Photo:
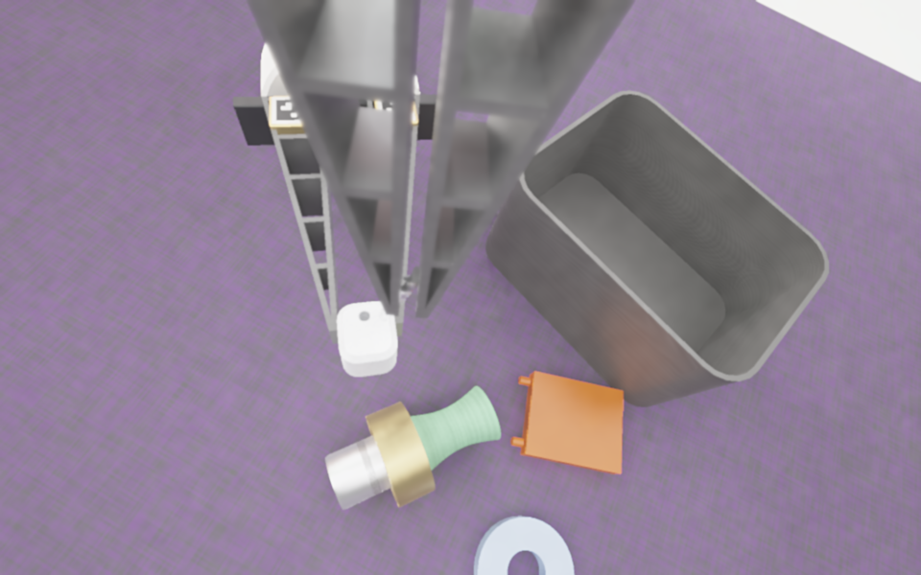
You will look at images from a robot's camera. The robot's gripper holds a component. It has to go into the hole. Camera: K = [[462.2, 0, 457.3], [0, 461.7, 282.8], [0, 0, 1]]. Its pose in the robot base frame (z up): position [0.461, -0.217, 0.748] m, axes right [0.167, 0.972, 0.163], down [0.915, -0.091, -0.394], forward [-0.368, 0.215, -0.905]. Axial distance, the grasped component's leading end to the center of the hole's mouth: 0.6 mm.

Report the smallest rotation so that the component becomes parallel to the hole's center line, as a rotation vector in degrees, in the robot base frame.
[5, -17, 0]

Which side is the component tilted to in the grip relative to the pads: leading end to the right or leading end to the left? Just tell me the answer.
Left

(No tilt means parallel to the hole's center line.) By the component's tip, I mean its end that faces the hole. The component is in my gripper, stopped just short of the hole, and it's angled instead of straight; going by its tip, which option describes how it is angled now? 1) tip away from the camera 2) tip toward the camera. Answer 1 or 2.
1

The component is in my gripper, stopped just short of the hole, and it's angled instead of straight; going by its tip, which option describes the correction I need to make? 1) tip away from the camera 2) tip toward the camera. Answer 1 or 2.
2

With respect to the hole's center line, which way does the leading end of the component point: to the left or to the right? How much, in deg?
Left, 6 deg

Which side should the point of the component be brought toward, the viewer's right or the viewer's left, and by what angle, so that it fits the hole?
The viewer's right, 6°

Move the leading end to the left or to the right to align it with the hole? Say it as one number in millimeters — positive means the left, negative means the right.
+6.9

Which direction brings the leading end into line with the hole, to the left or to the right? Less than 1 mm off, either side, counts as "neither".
Left

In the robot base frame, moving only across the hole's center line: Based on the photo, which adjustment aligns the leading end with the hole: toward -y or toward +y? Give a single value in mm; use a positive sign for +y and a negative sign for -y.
-6.9

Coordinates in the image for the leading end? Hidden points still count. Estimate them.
x=384, y=315

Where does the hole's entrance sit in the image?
x=364, y=316

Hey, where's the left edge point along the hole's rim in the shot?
x=358, y=316

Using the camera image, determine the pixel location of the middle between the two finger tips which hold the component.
x=408, y=294

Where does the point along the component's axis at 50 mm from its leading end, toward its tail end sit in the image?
x=408, y=284

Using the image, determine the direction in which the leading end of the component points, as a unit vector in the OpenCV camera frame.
[-0.27, 0.22, 0.94]

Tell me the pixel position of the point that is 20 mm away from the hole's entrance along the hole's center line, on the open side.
x=361, y=288

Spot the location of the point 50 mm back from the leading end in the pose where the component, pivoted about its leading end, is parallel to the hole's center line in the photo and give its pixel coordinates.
x=383, y=233

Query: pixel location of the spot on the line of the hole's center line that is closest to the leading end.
x=364, y=315

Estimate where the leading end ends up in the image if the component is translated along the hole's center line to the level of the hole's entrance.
x=384, y=316
